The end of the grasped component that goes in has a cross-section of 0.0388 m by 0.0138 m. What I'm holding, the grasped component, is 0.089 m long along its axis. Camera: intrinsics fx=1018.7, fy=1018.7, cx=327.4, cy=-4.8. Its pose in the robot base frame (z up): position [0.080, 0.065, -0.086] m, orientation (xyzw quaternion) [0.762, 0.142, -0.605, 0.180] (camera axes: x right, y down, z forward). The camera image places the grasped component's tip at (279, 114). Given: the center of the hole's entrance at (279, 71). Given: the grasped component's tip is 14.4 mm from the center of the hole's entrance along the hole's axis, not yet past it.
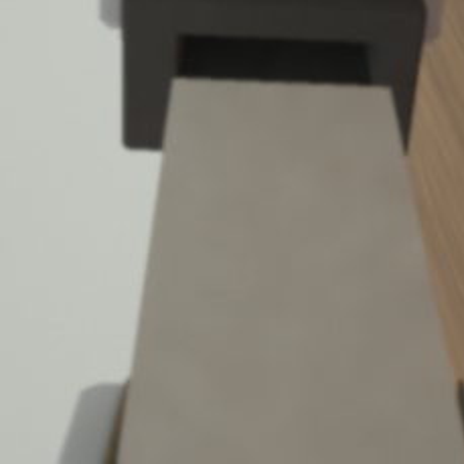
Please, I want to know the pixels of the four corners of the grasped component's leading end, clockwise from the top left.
(173, 78), (389, 87), (381, 150), (172, 142)
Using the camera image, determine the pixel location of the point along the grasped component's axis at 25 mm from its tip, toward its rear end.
(282, 200)
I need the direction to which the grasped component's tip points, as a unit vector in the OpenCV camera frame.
[-0.06, -0.45, 0.89]
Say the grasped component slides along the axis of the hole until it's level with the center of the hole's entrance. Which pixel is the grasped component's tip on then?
(278, 74)
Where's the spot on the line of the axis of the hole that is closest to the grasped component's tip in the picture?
(280, 112)
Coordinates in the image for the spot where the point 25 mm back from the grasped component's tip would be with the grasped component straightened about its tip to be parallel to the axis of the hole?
(282, 200)
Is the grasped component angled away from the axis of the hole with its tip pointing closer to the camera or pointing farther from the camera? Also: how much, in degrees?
0 degrees
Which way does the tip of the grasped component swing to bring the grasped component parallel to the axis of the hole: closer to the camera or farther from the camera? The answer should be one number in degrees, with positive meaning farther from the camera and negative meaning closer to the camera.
0
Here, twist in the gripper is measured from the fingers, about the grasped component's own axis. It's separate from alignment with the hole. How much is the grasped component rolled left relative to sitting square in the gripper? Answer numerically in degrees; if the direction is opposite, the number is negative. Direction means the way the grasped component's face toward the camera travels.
-4
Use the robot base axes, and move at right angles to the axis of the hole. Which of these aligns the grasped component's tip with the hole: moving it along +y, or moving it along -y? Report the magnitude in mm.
0.5 mm +y
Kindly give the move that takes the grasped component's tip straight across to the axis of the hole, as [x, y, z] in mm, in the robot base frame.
[0.0, 0.5, -0.1]
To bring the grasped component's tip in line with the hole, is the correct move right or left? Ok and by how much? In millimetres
0.1 mm right
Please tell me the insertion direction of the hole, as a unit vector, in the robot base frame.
[-0.99, 0.00, -0.17]
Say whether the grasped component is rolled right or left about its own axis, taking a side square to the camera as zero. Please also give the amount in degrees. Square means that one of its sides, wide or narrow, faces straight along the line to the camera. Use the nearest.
5 degrees right
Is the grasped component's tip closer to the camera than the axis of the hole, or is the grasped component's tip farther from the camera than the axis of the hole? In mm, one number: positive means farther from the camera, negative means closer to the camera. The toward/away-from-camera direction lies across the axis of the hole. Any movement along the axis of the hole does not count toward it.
0.5
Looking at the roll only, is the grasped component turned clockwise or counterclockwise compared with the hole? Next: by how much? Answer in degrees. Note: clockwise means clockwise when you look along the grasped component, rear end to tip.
0 degrees
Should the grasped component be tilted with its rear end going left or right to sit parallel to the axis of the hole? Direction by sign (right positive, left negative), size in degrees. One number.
0
